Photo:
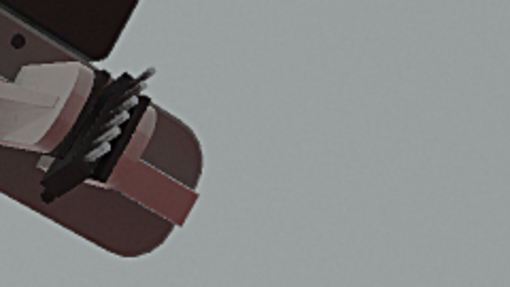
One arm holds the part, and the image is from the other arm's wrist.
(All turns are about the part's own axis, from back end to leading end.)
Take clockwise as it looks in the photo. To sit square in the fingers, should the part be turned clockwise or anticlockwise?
Anticlockwise

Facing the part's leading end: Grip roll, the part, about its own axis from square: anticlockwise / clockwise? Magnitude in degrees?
Clockwise, 9.4°

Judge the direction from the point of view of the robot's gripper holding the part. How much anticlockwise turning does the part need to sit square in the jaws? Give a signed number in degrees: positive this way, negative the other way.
-9.4

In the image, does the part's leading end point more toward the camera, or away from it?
Toward
